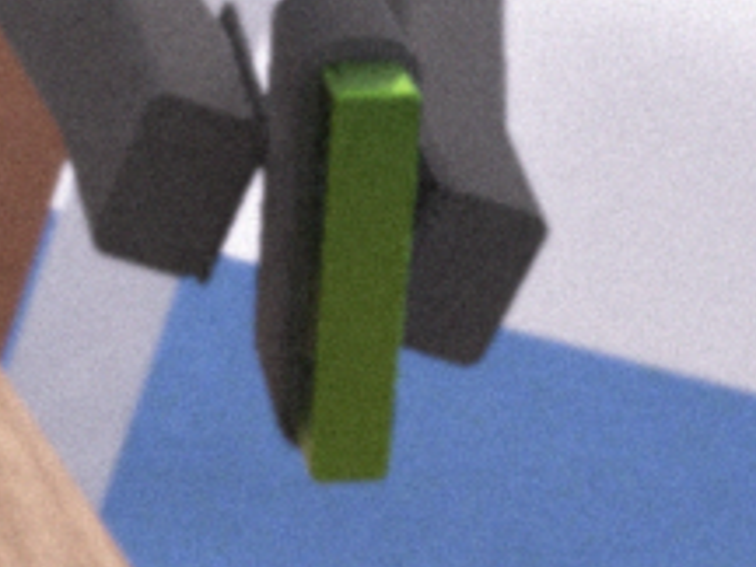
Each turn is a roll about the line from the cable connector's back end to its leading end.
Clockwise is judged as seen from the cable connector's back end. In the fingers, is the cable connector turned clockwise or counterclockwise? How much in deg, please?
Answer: 20° clockwise
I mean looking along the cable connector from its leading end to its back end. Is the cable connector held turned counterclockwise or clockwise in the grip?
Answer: Counterclockwise
